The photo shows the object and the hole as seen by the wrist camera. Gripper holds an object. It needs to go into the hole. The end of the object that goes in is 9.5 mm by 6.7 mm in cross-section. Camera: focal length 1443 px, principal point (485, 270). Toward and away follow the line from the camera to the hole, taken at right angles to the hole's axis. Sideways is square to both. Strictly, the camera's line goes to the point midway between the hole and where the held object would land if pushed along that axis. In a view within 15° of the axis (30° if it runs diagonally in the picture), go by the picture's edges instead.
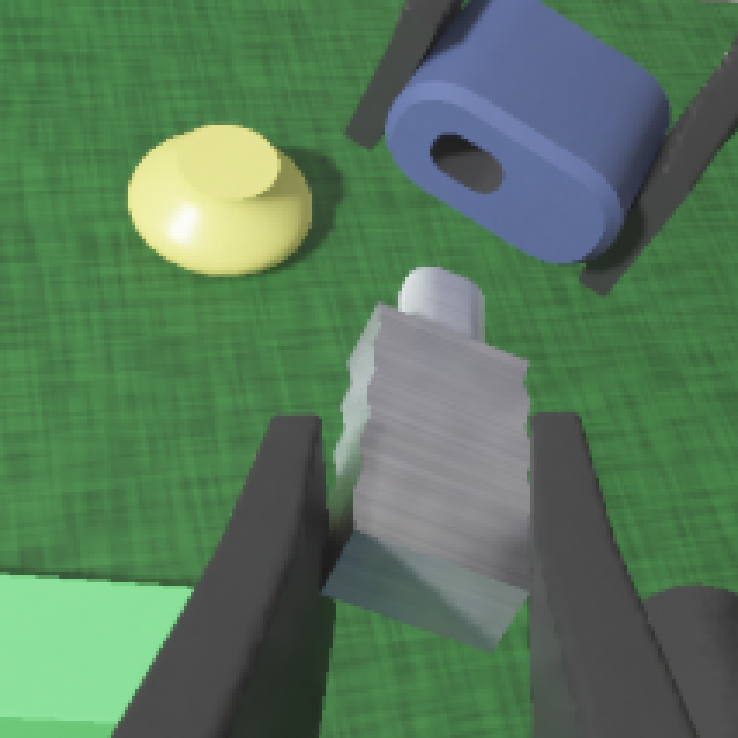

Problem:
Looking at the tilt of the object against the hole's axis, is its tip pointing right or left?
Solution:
left
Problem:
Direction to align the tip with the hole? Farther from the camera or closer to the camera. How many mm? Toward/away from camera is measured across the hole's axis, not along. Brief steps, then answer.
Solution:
Tip at (442, 295), hole at (466, 163)
Gap along the axis ≈ 17.9 mm
Pushed straight in, it lands at (498, 200)
Its miss has a component of 15.4 px farther from the camera
Scale that way ≈ 5.8 px/mm
Offset = 15.4 / 5.8 = 2.7 mm
Answer: 2.7 mm closer
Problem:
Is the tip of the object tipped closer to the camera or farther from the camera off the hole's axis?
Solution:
farther
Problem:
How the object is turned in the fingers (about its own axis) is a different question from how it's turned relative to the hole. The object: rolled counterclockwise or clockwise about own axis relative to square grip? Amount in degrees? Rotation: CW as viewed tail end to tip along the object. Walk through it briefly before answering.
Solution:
Across its tip, its midline runs from (406, 280) to (477, 309)
Square in the fingers, that would run from (403, 295) to (481, 295)
So it's rolled about 25° clockwise
Answer: 25 degrees clockwise
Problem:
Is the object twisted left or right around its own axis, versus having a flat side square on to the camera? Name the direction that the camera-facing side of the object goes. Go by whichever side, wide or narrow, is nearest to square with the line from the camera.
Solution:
right
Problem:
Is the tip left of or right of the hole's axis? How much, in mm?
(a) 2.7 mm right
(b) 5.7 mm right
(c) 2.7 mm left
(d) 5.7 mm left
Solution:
b
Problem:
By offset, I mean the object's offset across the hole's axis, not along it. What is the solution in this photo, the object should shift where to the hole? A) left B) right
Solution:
A
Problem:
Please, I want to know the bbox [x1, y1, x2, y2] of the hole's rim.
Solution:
[430, 133, 503, 193]
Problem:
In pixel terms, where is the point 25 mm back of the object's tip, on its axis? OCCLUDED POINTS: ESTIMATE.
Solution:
(435, 420)
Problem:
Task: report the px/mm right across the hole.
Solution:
8.2
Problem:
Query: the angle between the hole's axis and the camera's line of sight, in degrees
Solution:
44
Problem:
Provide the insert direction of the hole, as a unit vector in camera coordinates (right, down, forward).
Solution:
[0.36, -0.64, 0.68]
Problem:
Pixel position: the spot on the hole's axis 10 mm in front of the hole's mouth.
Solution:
(435, 213)
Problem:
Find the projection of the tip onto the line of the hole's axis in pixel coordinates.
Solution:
(408, 256)
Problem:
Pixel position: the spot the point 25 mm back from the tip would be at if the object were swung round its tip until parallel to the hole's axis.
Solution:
(349, 452)
